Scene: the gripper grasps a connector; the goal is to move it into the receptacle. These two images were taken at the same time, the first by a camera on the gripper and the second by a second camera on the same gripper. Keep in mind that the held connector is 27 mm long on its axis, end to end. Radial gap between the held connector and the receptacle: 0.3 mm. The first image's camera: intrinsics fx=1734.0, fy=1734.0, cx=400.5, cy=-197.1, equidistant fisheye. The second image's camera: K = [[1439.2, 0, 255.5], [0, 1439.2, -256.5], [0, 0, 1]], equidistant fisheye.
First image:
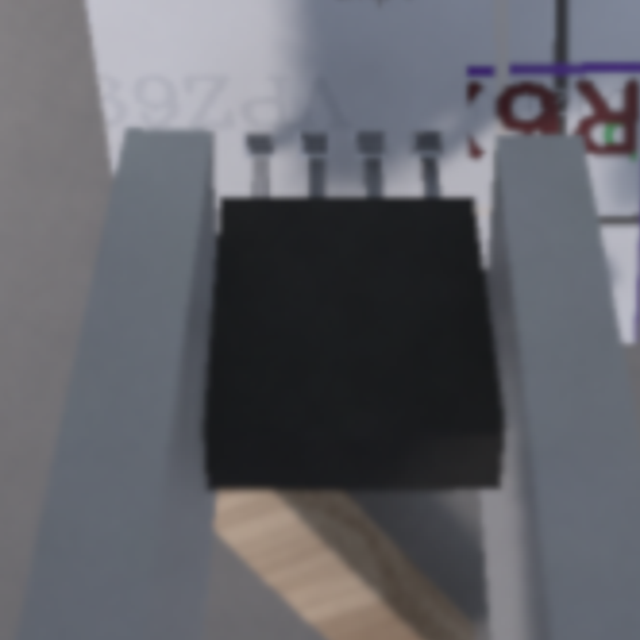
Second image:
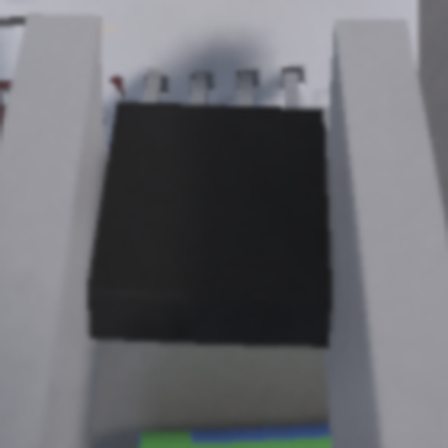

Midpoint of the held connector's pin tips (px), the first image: [345, 163]
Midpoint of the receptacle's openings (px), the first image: [342, 145]
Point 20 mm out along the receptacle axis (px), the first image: [318, 364]
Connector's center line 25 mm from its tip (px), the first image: [353, 436]
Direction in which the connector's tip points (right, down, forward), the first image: [-0.04, -0.38, 0.92]
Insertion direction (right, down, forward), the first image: [0.04, -0.43, 0.90]
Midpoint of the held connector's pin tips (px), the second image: [223, 76]
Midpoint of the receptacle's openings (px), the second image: [225, 81]
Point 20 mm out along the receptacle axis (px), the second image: [239, 242]
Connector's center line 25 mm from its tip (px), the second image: [210, 300]
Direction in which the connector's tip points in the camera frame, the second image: [0.01, -0.37, 0.93]
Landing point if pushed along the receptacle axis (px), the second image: [222, 71]
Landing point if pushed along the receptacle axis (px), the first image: [345, 157]
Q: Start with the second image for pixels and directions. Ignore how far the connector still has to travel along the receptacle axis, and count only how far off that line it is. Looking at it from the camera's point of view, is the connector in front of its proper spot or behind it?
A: front
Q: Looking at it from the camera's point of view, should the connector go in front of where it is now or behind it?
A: behind
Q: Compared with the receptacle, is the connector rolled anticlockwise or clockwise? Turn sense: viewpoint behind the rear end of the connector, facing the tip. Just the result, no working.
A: Clockwise
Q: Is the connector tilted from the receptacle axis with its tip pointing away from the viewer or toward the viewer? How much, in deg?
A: Toward, 2°
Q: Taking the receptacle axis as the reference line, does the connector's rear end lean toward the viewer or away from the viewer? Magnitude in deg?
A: Away, 2°
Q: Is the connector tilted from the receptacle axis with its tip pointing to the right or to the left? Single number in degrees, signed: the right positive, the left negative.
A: 5
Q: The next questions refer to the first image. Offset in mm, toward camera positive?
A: -0.9 mm
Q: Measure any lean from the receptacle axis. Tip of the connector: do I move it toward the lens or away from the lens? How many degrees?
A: Toward the lens, 3°
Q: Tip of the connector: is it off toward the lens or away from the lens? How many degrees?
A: Away from the lens, 3°
